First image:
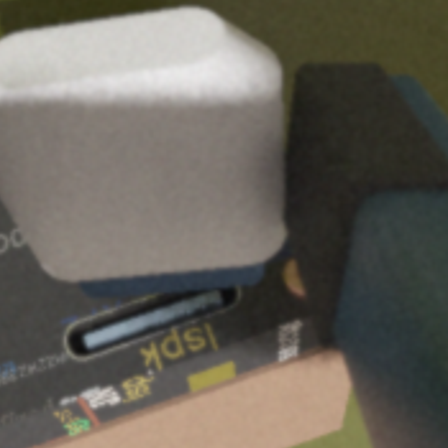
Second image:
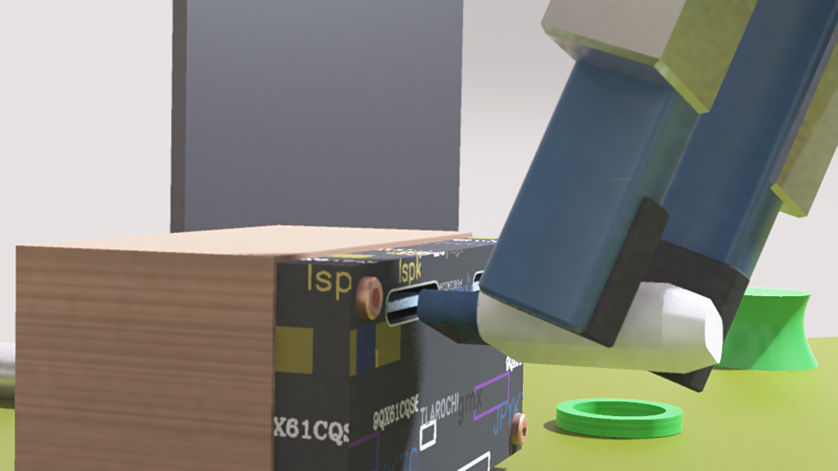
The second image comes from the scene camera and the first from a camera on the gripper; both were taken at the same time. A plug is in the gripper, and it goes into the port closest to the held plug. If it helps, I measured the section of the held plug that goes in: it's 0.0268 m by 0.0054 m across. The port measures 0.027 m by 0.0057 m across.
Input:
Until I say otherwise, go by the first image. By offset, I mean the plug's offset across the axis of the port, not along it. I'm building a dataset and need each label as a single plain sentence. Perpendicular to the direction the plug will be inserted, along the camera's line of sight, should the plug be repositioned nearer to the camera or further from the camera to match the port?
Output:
It should be repositioned nearer to the camera.

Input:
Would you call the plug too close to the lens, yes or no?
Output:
No

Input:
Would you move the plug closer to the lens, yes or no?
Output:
Yes

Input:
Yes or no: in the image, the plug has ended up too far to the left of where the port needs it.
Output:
No

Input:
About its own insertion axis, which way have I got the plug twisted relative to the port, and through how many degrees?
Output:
Clockwise, through 16.0 degrees.

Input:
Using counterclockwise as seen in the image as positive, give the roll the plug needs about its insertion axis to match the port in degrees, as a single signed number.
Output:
16.0

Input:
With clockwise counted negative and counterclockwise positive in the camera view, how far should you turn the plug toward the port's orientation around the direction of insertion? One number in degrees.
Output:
+16.0°
